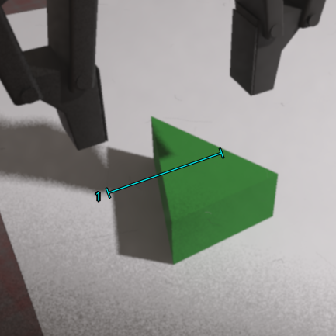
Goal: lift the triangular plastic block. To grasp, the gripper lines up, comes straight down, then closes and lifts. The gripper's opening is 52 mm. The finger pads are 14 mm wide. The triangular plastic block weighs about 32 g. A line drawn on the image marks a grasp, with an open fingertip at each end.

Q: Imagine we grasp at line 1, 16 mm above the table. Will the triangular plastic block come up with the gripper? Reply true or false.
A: true
